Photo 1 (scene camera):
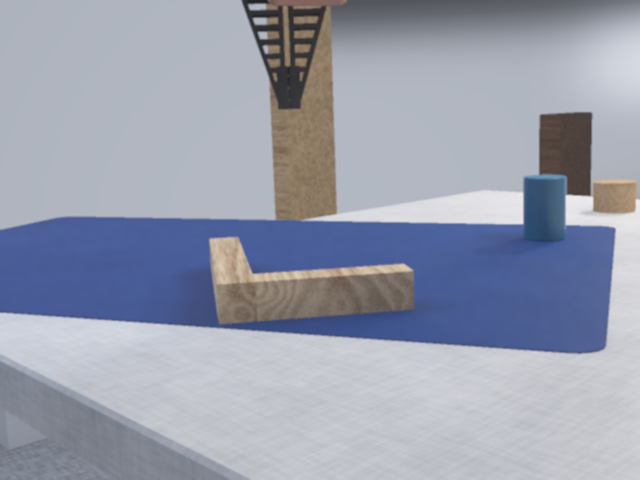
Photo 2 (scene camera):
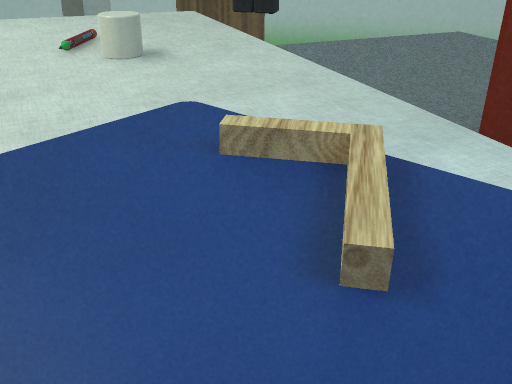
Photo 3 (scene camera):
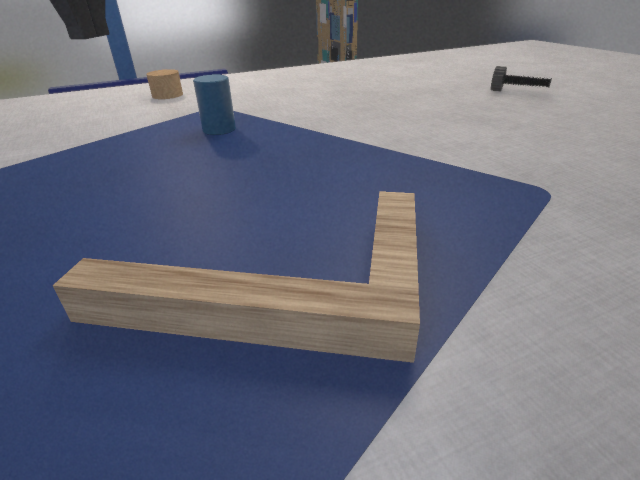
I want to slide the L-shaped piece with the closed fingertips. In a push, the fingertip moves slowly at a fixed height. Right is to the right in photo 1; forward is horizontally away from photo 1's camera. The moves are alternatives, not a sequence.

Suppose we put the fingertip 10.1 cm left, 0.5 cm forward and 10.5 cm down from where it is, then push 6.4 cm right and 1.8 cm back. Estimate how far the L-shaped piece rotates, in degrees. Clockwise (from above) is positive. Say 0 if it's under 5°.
16

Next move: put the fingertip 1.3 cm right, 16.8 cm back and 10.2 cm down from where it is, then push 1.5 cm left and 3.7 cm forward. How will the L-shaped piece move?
It slides along with almost no turn.

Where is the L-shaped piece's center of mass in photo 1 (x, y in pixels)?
[263, 279]

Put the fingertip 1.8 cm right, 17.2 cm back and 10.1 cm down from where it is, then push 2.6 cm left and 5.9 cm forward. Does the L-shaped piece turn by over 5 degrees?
No.

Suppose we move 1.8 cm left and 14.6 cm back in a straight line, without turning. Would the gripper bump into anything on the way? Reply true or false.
false

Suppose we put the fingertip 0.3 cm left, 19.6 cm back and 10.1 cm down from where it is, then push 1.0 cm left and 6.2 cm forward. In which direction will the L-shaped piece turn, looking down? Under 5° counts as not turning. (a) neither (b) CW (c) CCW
a

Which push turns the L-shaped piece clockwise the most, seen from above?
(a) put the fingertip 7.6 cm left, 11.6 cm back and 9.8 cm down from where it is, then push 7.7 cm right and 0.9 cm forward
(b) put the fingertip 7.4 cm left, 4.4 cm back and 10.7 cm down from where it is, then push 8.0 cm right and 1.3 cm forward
(b)
